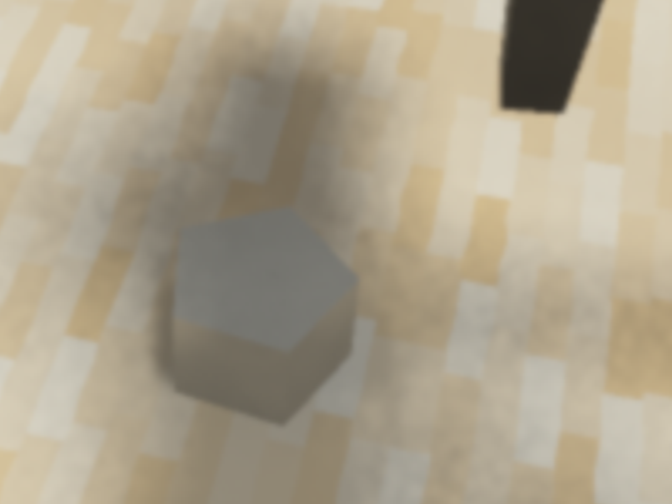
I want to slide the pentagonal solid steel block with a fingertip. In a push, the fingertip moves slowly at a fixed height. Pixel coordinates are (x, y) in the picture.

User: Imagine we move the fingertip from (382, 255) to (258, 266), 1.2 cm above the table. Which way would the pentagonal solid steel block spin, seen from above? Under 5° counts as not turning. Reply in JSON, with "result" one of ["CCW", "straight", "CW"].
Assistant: {"result": "CCW"}
